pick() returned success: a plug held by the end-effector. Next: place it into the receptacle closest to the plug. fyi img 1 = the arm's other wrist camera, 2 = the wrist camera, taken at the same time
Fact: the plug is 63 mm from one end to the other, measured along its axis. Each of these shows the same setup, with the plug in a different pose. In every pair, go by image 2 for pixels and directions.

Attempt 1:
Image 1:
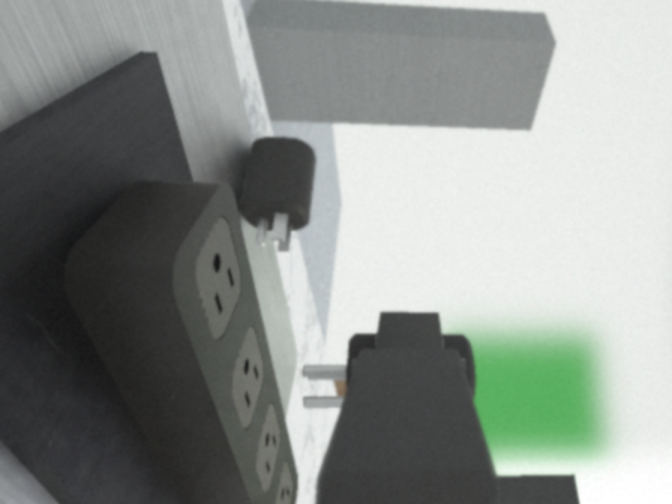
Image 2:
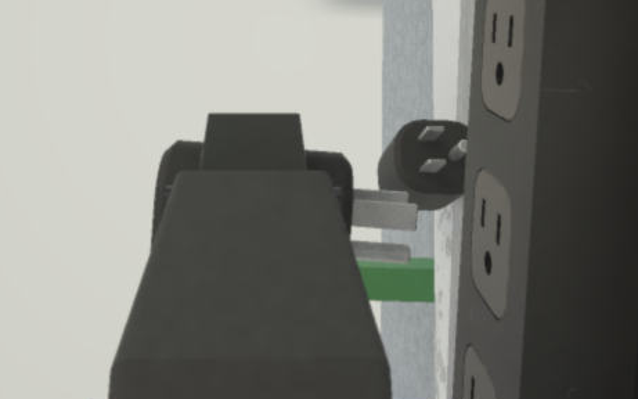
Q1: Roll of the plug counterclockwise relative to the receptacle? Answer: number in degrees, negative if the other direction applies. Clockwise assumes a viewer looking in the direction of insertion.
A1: 3
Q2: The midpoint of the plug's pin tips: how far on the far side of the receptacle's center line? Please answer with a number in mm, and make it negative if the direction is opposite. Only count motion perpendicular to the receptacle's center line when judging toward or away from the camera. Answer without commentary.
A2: -0.7
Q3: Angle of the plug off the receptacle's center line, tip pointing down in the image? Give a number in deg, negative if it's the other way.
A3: 3
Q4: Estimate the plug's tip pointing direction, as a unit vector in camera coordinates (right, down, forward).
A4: [1.00, 0.08, 0.00]
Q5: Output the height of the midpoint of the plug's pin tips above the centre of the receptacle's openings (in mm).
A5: 20.2 mm

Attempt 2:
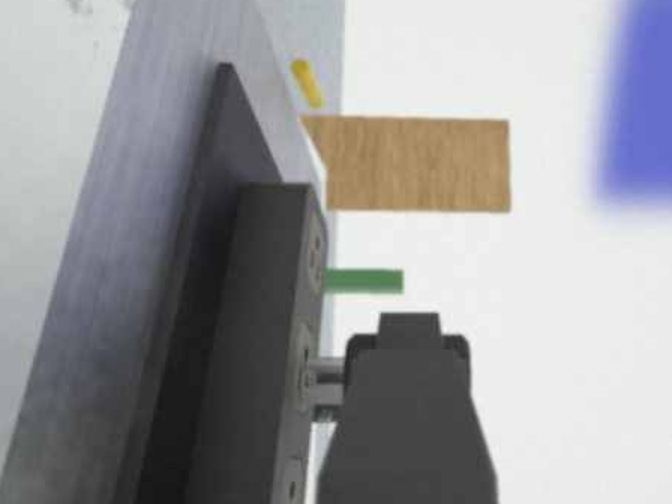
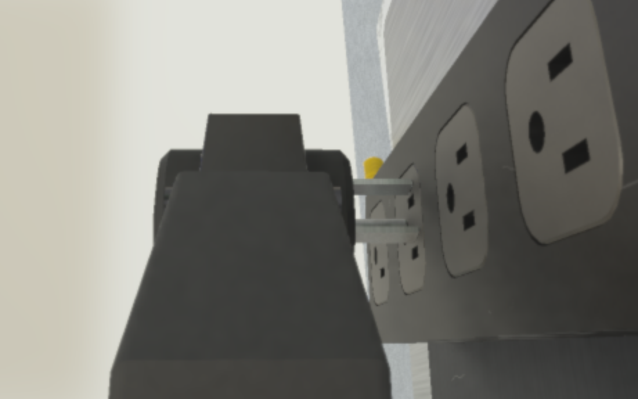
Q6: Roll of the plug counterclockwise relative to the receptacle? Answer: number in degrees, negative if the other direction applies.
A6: 15
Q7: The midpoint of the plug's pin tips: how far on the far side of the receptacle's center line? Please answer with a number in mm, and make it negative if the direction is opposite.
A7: -3.8
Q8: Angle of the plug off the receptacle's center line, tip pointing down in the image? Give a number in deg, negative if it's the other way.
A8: 0
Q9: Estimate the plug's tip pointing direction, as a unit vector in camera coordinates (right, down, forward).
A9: [1.00, 0.01, 0.04]
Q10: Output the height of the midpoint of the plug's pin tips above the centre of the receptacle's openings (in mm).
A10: 0.2 mm

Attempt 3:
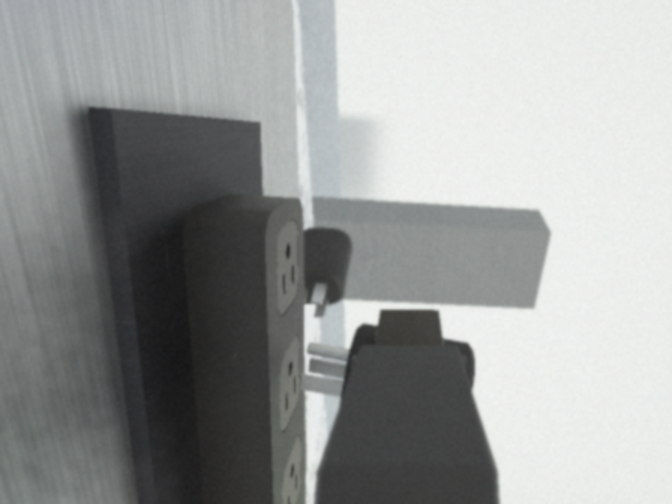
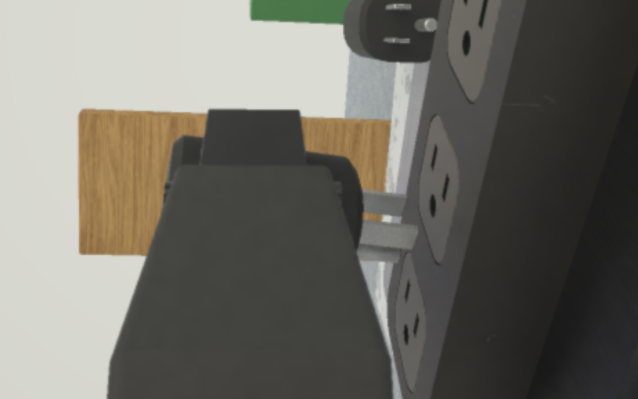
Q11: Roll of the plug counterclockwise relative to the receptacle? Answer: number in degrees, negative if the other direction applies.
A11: 3
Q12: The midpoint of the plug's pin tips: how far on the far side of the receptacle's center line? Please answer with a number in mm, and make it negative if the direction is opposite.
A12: 3.9
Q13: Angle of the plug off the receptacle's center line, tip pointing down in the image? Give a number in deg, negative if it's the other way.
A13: 5
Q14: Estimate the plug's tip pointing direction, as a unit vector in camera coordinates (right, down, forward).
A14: [0.98, 0.15, 0.15]
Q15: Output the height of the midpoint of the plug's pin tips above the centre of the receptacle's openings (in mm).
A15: 7.6 mm

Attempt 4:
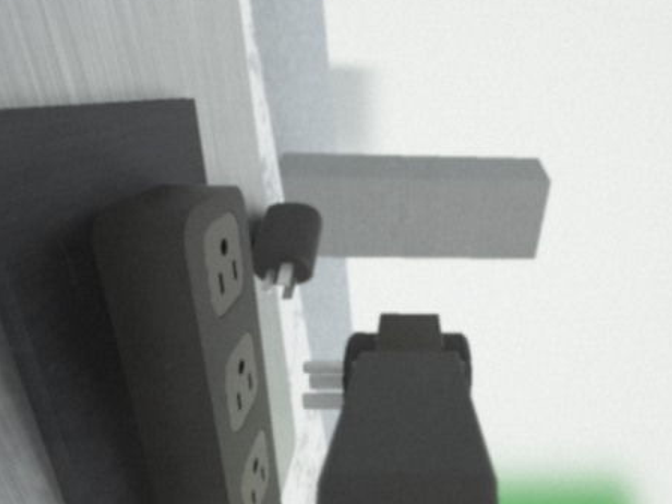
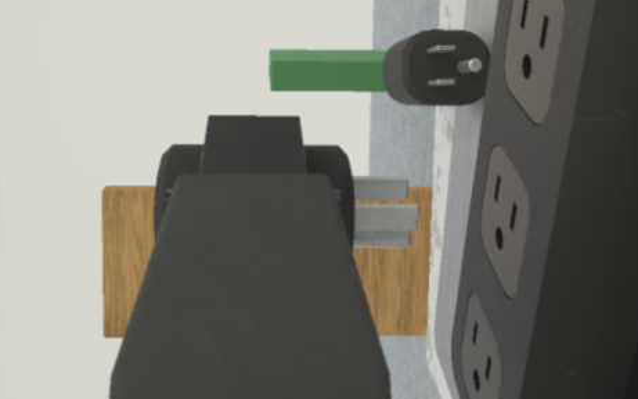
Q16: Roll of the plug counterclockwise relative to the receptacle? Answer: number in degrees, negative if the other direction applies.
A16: 0
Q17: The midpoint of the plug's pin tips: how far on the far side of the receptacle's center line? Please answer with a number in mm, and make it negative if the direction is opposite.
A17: 0.0
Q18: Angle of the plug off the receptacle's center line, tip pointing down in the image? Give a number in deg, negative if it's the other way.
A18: 0
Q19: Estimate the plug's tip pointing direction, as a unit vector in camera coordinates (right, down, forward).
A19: [1.00, 0.01, 0.04]
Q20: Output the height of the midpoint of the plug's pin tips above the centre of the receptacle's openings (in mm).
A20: 23.7 mm

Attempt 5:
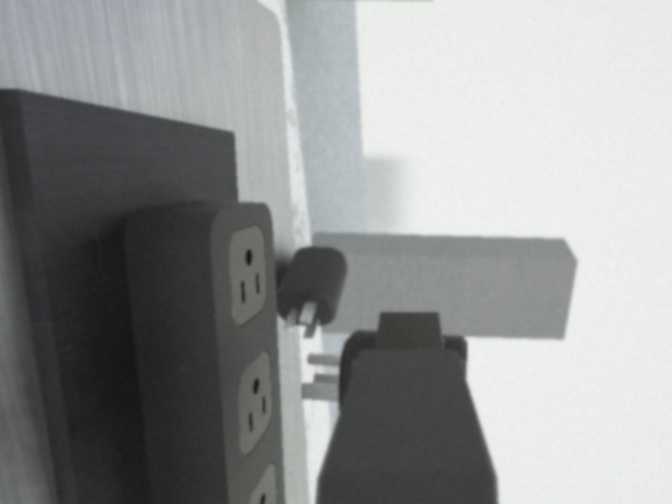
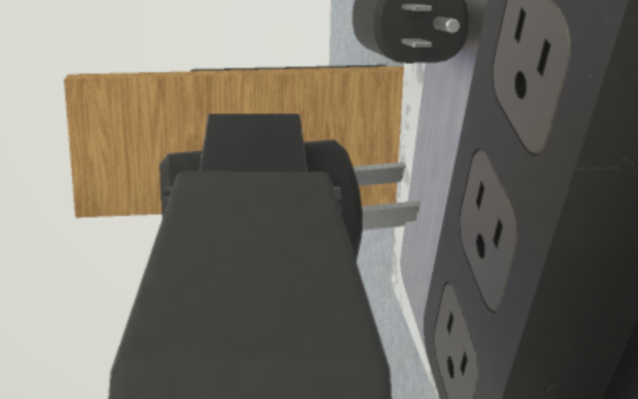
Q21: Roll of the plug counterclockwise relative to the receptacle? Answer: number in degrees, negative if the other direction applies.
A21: -8
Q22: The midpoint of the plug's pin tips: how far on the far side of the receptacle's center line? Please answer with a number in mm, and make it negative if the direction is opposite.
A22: 13.8
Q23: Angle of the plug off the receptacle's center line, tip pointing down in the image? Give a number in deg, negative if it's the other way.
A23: -3
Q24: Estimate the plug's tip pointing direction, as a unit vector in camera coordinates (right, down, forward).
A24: [0.98, -0.06, 0.17]
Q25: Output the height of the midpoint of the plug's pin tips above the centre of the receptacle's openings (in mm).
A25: 15.2 mm
